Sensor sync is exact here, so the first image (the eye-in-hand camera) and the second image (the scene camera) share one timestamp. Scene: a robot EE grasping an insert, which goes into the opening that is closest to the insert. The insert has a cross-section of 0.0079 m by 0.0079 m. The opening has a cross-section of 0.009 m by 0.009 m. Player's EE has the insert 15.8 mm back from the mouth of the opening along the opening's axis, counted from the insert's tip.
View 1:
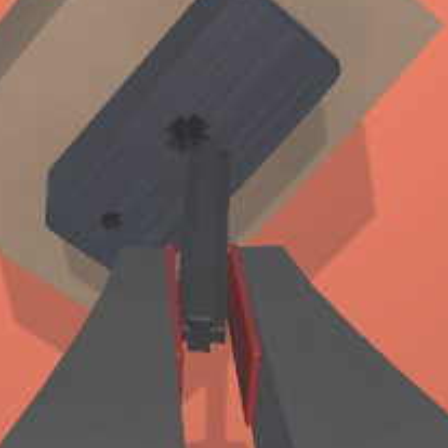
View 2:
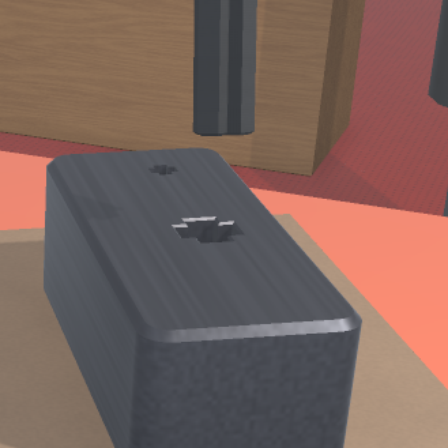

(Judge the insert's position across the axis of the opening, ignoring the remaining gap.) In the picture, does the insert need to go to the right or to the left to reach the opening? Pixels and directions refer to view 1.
It needs to go to the left.
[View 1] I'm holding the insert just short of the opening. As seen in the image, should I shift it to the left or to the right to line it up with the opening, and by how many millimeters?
To the left, 3 mm
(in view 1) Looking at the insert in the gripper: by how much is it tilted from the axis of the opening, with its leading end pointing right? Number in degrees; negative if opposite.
13
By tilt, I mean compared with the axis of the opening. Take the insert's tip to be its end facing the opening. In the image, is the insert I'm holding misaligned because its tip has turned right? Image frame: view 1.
Yes
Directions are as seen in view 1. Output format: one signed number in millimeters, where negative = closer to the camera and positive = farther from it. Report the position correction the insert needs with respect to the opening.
2
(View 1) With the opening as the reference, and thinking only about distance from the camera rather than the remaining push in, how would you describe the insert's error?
Closer to the camera than the target
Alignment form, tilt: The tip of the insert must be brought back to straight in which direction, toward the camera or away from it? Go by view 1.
The tip must be brought back 7° away from the camera.
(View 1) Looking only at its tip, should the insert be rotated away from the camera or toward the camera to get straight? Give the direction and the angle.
Away from the camera, 7°
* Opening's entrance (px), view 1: (188, 135)
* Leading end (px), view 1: (209, 154)
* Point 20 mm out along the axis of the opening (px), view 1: (201, 175)
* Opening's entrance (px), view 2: (207, 229)
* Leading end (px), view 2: (223, 134)
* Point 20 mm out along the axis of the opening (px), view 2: (219, 98)
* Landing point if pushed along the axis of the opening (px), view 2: (214, 237)
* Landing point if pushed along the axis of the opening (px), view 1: (197, 125)
